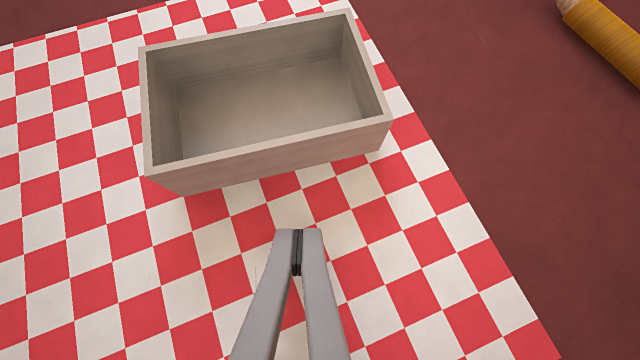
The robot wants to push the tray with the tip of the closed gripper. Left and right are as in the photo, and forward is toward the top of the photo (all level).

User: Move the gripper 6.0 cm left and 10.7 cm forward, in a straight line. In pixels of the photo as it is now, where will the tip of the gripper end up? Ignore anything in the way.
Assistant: [210, 66]

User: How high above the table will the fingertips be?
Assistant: 1.2 cm

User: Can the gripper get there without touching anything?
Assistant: No.
